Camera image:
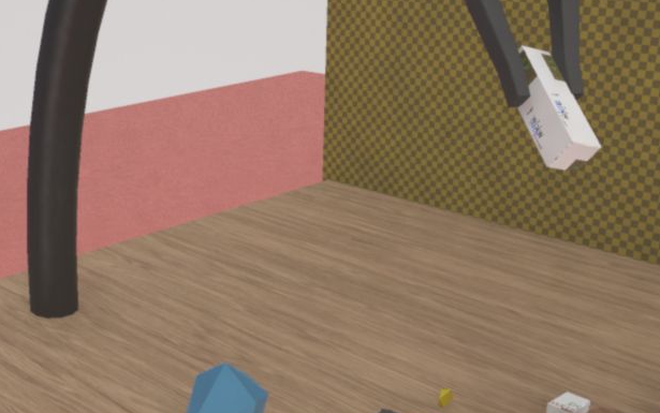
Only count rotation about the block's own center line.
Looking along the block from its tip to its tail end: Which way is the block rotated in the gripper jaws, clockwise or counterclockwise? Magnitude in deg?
18° clockwise

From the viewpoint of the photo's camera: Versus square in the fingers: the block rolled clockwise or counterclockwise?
Clockwise

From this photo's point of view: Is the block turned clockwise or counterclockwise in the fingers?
Clockwise
